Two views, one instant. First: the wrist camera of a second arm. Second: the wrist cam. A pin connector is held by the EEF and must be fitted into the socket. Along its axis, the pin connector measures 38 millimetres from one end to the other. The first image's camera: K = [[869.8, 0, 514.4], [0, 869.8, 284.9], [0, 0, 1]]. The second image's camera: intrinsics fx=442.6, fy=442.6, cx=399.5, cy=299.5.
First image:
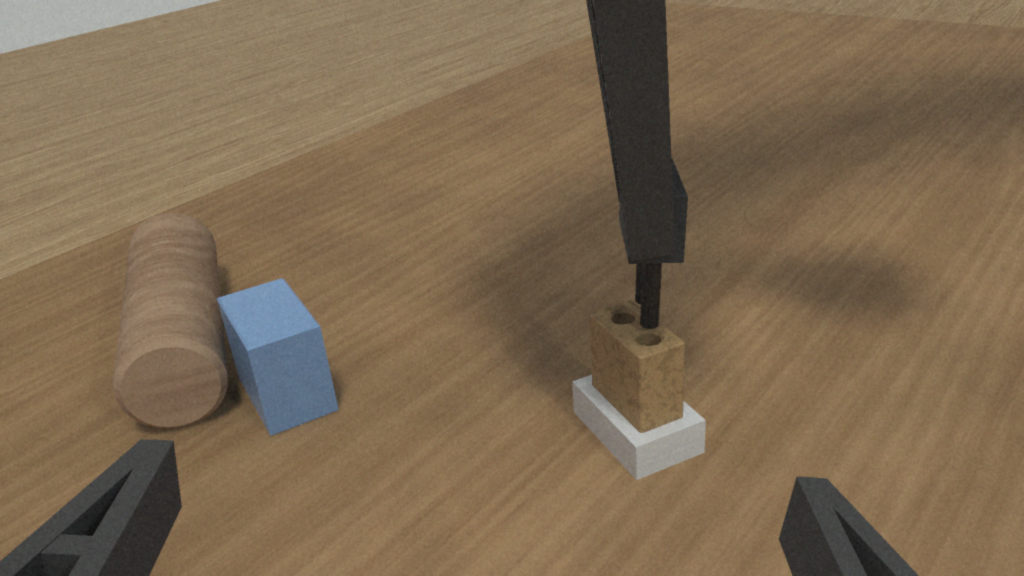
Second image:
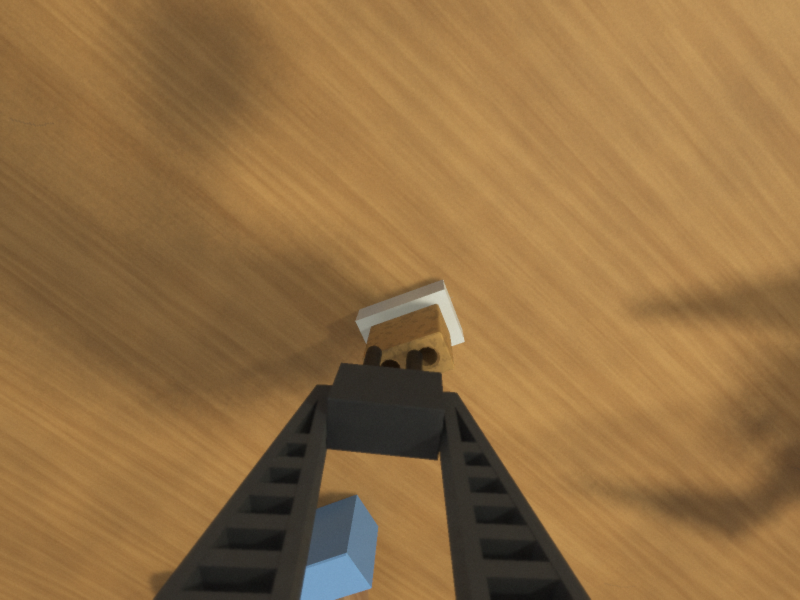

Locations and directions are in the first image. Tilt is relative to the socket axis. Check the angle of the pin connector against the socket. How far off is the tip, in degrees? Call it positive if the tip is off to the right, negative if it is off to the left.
-2°
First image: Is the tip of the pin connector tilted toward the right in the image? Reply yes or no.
no
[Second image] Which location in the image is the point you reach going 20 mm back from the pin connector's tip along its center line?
(389, 389)
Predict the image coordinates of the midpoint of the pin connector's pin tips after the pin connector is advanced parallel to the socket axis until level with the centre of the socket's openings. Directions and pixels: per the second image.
(394, 352)
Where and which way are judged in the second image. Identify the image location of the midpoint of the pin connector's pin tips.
(394, 354)
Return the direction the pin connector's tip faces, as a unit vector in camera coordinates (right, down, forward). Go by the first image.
[0.04, 0.88, 0.48]
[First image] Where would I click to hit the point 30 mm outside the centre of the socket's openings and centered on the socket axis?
(634, 220)
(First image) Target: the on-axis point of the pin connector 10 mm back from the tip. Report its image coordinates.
(648, 278)
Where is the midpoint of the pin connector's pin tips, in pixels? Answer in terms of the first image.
(646, 312)
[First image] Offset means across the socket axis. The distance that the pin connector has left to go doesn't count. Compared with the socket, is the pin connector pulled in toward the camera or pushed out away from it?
Pushed out
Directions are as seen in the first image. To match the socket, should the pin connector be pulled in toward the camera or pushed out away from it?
Pulled in
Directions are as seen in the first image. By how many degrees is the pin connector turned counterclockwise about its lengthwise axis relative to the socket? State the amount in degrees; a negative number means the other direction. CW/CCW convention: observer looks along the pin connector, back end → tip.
-26
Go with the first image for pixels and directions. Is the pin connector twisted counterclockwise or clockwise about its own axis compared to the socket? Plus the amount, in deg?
26° clockwise
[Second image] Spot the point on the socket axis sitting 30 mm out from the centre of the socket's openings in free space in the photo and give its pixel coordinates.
(405, 425)
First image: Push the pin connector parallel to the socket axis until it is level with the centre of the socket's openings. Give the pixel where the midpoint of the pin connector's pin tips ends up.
(646, 316)
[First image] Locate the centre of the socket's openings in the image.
(635, 326)
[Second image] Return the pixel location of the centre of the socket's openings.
(408, 363)
